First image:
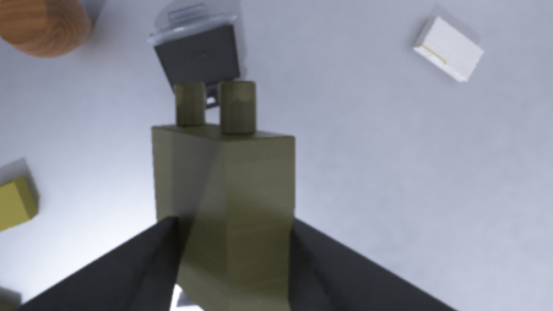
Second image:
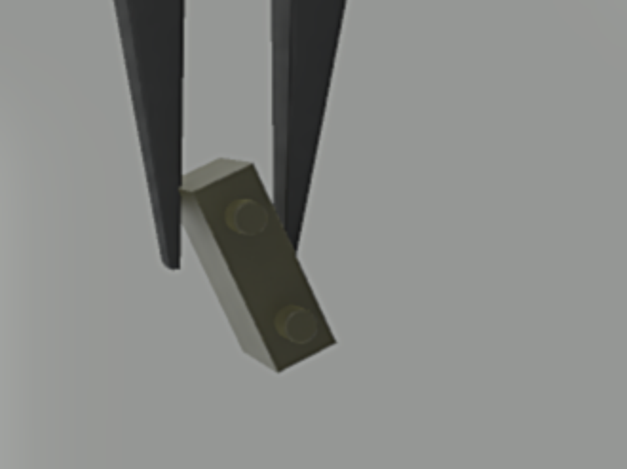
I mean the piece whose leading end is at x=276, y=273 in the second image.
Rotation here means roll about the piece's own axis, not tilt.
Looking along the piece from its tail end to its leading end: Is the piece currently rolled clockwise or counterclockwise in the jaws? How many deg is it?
Clockwise, 25.5 degrees
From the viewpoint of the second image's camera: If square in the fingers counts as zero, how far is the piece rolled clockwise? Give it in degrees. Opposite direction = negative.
-25.5
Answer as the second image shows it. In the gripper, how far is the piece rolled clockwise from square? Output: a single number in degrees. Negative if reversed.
-25.5
